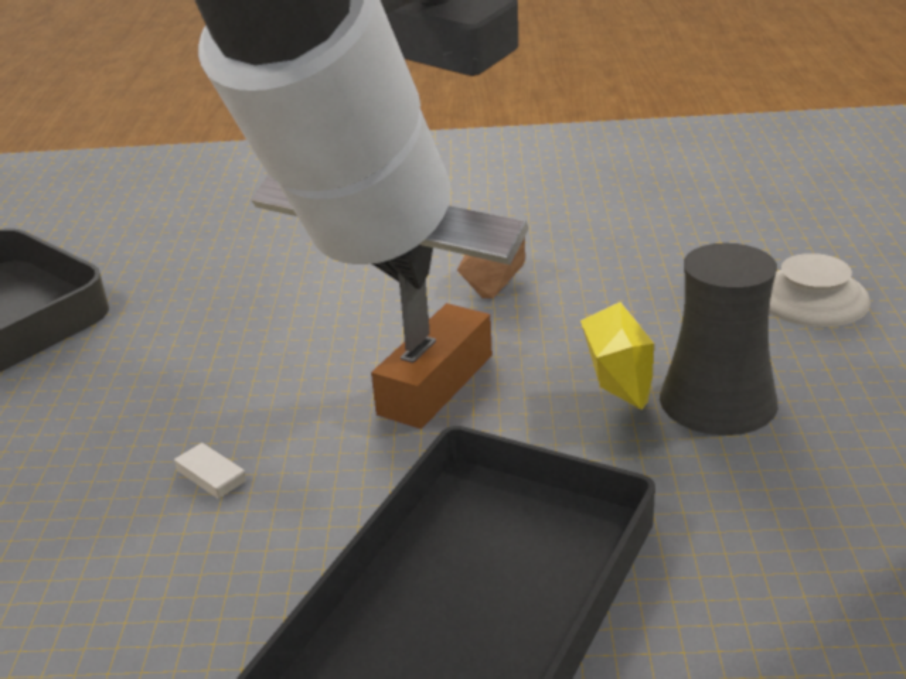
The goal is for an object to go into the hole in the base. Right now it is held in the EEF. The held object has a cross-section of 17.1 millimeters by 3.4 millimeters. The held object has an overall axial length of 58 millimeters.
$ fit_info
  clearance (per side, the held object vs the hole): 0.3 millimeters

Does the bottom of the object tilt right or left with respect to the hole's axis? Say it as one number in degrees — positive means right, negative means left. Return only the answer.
0
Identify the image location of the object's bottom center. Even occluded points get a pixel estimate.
x=417, y=342
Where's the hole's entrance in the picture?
x=418, y=348
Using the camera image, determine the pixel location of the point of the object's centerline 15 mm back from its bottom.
x=415, y=315
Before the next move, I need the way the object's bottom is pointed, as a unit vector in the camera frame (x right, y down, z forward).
[0.05, 0.84, 0.54]
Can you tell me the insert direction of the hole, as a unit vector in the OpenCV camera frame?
[0.06, 0.84, 0.54]
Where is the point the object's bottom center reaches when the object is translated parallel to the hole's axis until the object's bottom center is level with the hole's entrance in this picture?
x=418, y=347
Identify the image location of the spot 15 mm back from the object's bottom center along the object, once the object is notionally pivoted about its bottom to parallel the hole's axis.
x=415, y=315
